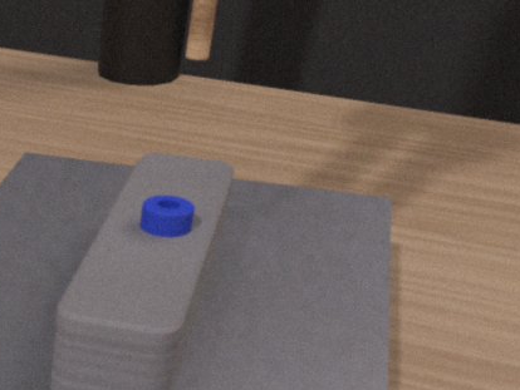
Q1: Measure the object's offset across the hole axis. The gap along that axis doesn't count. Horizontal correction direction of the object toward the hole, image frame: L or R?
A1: L

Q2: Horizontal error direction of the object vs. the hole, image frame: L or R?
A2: R

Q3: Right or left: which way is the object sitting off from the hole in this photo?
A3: right

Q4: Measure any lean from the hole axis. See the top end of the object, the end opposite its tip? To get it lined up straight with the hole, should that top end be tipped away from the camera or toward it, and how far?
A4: Toward the camera, 8 degrees.

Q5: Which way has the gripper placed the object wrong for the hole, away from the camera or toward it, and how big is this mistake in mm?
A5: Away from the camera, 5.7 mm.

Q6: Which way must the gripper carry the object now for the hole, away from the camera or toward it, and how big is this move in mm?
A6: Toward the camera, 5.7 mm.
